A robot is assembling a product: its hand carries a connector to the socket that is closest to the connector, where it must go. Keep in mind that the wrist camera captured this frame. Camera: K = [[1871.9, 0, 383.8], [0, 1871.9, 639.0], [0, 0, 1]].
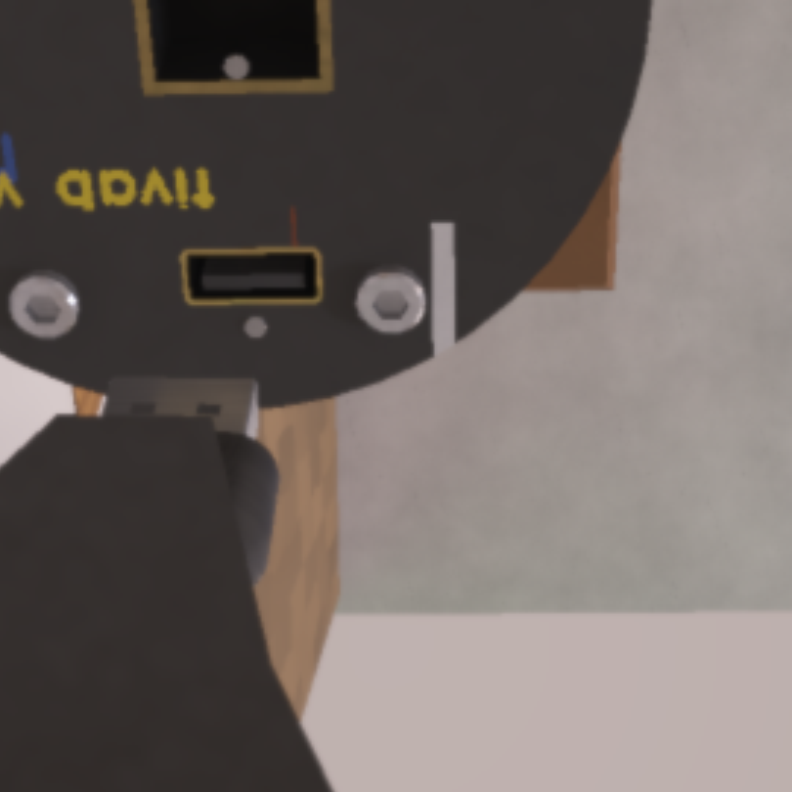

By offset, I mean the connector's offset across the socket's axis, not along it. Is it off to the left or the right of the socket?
left

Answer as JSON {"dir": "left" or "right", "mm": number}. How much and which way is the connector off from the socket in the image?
{"dir": "left", "mm": 3.4}

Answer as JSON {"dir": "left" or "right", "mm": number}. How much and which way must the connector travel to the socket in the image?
{"dir": "right", "mm": 3.4}
